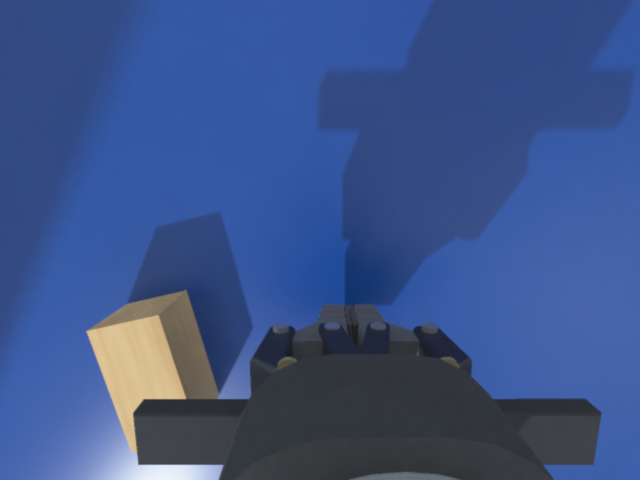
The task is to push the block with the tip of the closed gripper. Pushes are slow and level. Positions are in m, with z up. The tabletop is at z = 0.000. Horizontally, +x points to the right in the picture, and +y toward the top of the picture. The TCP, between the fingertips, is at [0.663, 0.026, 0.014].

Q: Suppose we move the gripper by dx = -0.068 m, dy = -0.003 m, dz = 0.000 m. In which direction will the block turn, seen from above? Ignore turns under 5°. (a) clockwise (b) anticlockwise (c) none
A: b
